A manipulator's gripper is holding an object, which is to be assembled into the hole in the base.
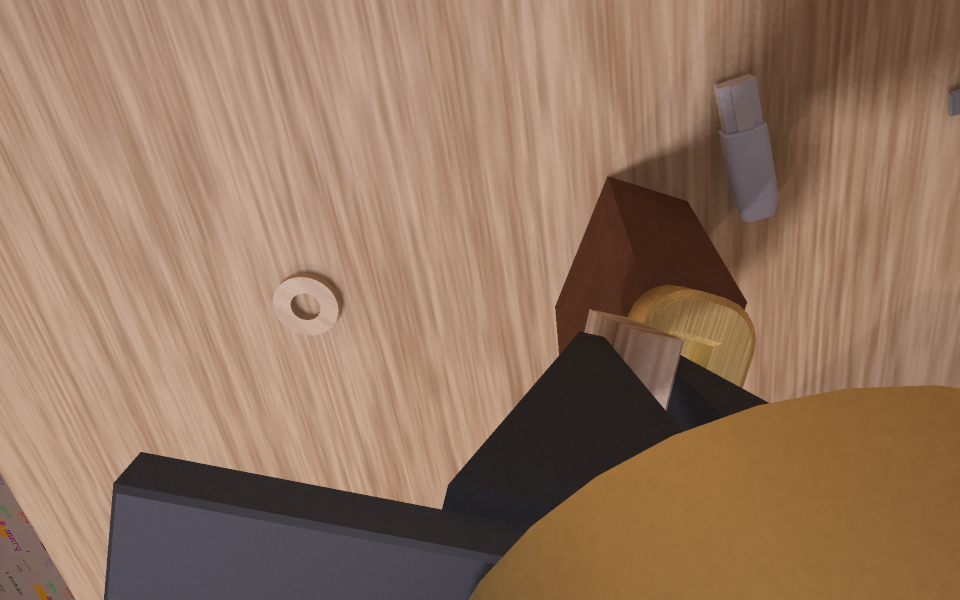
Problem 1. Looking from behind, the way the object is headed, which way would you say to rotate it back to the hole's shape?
Clockwise.
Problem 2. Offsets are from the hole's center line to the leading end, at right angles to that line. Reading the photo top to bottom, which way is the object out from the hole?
Toward the top
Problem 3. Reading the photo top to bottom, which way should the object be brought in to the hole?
Toward the bottom
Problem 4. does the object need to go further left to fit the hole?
no
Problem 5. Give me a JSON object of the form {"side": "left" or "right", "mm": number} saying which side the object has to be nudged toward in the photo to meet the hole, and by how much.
{"side": "right", "mm": 19.6}
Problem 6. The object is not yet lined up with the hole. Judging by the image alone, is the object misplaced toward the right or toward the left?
Toward the left
